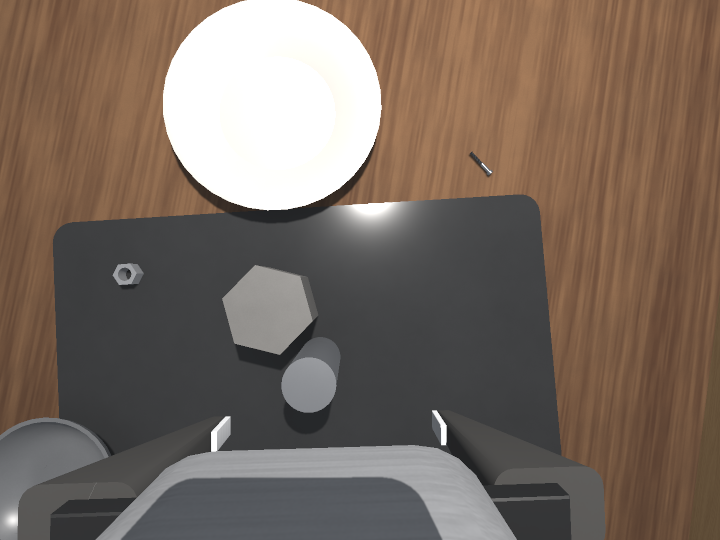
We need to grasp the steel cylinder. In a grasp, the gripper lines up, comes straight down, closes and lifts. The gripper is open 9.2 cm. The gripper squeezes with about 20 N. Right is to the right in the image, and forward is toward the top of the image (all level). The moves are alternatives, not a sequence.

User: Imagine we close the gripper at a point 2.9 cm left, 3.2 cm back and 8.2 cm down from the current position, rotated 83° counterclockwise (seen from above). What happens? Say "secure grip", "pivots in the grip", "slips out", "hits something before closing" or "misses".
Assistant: hits something before closing

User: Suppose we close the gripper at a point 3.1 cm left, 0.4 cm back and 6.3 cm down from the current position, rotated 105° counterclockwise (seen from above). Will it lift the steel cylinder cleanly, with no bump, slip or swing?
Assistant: No.

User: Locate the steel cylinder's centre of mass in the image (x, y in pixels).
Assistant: [315, 369]

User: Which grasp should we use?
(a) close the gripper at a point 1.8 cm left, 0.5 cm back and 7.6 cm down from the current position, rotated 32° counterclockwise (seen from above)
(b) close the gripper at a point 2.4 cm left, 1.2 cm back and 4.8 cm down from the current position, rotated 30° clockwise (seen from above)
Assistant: (a)

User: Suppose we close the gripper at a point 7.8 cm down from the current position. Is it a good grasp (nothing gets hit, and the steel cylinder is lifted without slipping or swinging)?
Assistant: Yes.

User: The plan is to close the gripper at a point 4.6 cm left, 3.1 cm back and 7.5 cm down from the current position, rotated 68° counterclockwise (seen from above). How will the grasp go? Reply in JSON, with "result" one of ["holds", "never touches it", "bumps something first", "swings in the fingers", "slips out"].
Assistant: {"result": "bumps something first"}

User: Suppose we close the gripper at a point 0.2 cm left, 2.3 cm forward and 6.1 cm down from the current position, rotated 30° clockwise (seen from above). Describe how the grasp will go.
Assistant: The fingers miss it, and close on air.

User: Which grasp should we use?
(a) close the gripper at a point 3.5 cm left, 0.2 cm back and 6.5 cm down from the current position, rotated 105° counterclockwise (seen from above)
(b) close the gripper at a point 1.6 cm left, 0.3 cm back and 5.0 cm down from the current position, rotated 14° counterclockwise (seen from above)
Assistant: (b)

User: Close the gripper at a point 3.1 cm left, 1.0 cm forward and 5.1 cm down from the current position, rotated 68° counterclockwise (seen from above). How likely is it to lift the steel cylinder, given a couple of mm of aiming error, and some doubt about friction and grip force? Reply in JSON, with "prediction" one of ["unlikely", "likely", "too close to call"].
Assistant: {"prediction": "unlikely"}

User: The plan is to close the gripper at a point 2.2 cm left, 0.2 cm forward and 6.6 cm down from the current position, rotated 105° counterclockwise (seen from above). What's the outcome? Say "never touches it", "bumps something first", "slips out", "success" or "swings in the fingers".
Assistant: success

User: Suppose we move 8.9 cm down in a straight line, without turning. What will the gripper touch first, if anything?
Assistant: Nothing

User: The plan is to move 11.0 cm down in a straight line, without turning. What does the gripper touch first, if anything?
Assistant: The steel cylinder

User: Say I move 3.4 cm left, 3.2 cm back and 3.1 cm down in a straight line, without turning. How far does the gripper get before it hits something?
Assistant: All the way
